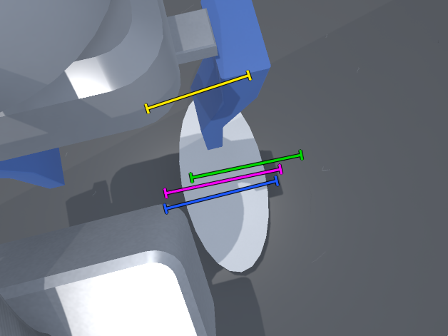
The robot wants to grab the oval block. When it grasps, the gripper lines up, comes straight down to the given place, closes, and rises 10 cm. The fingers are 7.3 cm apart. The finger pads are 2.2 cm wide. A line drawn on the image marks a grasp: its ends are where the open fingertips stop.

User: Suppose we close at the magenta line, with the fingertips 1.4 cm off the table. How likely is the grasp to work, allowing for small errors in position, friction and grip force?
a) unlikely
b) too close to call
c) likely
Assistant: c
